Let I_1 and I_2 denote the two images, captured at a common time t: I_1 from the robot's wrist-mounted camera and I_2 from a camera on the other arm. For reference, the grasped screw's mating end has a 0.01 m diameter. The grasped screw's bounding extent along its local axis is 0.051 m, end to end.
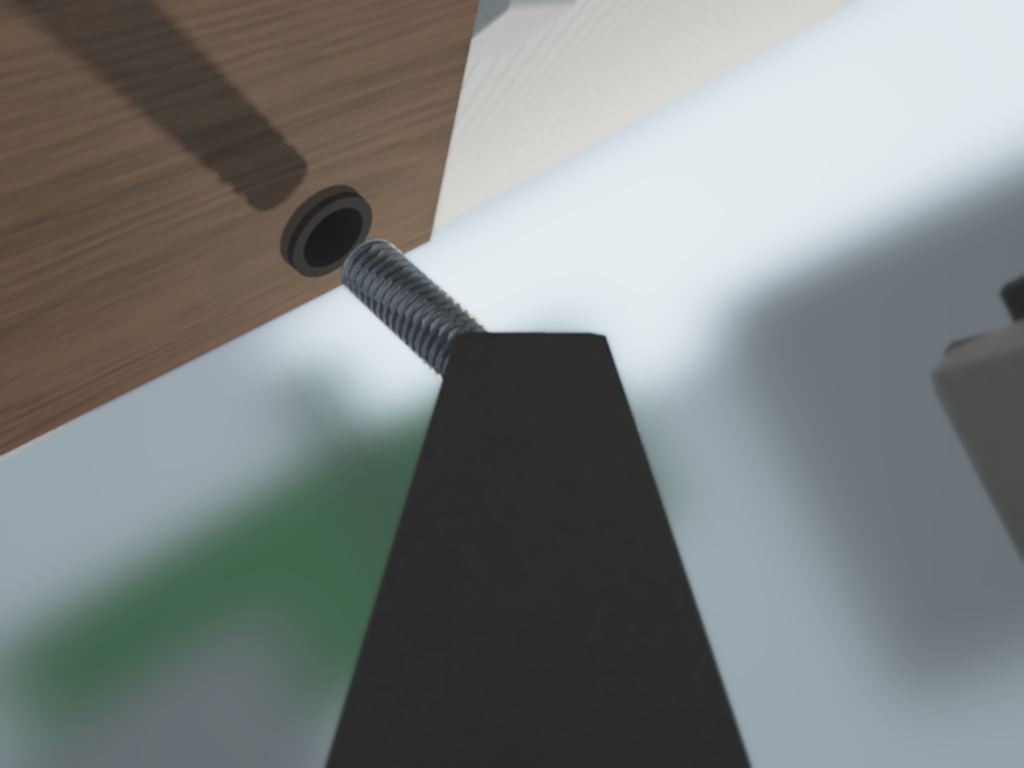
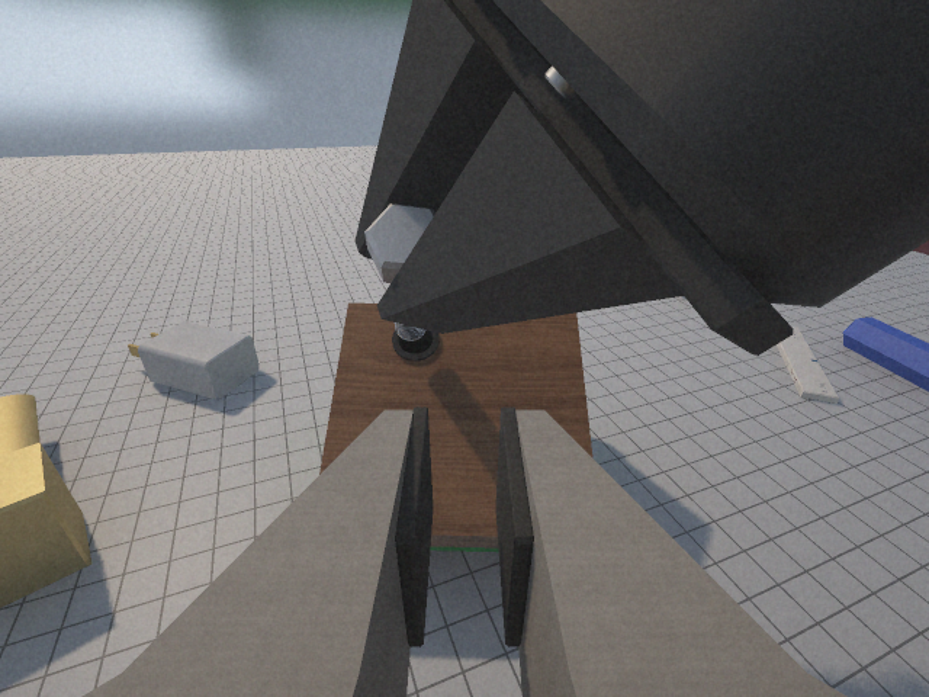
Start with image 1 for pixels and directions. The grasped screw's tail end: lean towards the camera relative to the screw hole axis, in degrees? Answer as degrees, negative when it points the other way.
10
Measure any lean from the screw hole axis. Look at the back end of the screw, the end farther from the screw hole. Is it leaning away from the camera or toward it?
Toward it
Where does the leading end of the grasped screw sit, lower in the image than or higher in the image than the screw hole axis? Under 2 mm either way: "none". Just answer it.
none
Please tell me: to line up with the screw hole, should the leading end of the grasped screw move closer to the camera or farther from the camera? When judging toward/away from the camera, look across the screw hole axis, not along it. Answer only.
Closer
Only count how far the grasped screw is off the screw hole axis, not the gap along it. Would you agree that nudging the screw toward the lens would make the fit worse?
No
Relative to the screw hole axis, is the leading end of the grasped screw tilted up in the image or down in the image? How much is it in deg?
Down, 1°
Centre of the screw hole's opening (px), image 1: (333, 238)
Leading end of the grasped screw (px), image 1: (366, 263)
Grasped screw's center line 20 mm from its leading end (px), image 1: (446, 337)
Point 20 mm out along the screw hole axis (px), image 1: (418, 319)
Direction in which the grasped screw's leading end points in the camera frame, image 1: [-0.65, -0.59, 0.48]
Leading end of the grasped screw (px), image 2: (411, 326)
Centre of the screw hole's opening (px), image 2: (415, 338)
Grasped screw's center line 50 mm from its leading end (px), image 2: (407, 238)
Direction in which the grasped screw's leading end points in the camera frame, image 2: [-0.09, 0.33, 0.94]
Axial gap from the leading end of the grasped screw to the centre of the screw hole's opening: 6.8 mm
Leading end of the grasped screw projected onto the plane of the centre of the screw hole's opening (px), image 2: (412, 337)
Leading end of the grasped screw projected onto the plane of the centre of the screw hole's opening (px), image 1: (338, 237)
